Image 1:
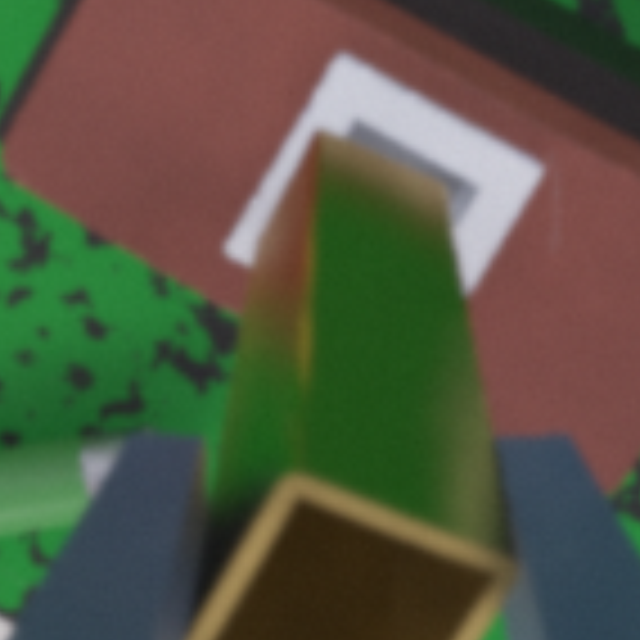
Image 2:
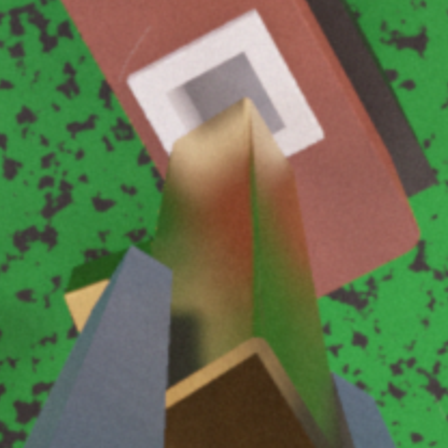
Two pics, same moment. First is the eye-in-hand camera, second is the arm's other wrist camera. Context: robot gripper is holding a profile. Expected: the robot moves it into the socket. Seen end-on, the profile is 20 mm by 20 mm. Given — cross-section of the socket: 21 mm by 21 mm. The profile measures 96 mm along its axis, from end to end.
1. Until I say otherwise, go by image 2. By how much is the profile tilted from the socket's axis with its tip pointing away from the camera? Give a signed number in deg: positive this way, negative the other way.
6
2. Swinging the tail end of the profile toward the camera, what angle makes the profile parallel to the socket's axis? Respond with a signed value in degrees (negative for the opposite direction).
-6
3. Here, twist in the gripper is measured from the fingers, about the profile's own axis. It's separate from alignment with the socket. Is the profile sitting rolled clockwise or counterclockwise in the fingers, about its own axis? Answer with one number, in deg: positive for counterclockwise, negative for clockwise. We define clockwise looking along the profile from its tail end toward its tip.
-26
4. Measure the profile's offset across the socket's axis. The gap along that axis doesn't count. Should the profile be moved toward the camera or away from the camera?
toward the camera
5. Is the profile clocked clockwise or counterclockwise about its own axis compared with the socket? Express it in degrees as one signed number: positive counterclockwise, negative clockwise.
3
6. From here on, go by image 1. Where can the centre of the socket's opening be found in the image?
(382, 213)
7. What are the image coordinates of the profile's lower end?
(350, 219)
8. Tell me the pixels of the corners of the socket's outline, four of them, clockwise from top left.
(355, 116), (482, 187), (409, 307), (283, 237)
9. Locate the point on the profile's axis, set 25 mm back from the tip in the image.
(350, 287)
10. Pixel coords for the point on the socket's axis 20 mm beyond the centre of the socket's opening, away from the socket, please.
(376, 250)
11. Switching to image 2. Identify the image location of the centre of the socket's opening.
(225, 110)
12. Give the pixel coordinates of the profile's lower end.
(232, 158)
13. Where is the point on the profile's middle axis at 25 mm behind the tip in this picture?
(232, 204)
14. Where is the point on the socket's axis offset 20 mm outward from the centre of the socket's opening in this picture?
(225, 147)
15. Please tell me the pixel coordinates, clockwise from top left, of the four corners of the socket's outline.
(164, 92), (244, 50), (286, 127), (208, 169)
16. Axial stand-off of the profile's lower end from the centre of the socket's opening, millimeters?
15.5 mm
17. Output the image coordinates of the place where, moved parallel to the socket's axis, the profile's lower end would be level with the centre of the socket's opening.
(232, 129)
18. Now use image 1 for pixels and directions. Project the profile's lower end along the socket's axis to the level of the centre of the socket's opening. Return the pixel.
(357, 192)
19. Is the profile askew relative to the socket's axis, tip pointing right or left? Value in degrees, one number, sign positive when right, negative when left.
-3
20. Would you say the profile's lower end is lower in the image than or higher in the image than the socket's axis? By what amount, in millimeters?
3.1 mm higher
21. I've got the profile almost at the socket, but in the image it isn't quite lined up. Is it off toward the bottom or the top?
top
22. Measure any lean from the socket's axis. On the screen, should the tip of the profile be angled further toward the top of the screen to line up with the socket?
No
